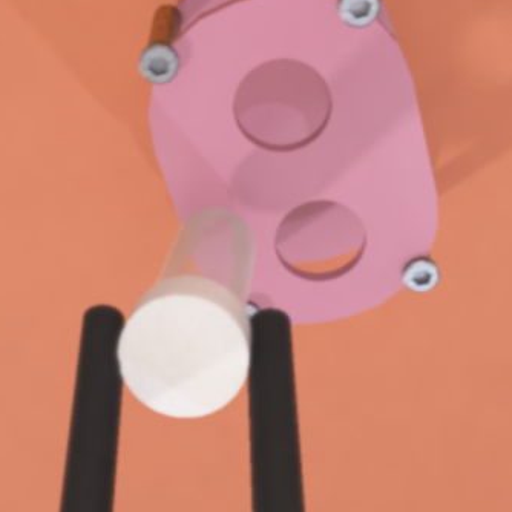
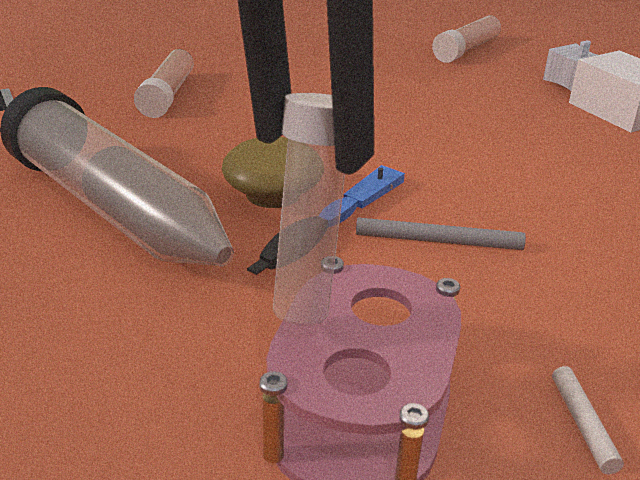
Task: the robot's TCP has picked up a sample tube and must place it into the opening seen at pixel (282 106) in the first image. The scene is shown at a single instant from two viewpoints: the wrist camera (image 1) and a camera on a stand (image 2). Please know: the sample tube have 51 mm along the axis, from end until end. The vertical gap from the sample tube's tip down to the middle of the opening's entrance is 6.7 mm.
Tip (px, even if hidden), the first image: (216, 245)
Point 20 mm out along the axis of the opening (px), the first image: (286, 157)
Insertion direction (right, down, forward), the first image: [0.03, -0.54, 0.84]
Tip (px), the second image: (300, 314)
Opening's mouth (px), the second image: (381, 306)
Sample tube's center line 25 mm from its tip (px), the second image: (310, 215)
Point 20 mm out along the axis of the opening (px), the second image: (387, 241)
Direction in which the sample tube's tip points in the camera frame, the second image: [-0.10, 0.93, 0.35]
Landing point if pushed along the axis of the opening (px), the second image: (299, 335)
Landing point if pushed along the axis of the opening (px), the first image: (216, 226)
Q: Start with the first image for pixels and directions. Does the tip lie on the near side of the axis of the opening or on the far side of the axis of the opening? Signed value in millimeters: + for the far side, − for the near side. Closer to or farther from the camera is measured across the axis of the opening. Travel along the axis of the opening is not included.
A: 22
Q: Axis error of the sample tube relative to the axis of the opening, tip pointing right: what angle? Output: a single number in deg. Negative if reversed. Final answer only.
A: 3.0
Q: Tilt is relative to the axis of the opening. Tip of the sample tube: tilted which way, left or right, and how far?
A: 3.0° to the right
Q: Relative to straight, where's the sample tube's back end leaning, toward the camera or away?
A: It's leaning toward the camera.
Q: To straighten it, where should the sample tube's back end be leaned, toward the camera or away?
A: It should be leaned away from the camera.
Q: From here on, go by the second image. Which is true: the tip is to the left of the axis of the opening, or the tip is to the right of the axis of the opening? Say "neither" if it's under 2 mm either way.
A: Left
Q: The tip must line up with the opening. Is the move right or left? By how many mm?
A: 20 mm right
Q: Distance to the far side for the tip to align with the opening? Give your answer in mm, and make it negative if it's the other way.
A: 14
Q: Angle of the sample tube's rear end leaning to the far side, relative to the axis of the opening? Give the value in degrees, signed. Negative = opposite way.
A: 12.8
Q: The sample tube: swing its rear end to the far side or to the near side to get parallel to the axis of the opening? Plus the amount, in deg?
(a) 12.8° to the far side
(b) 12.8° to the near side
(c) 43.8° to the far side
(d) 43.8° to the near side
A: b
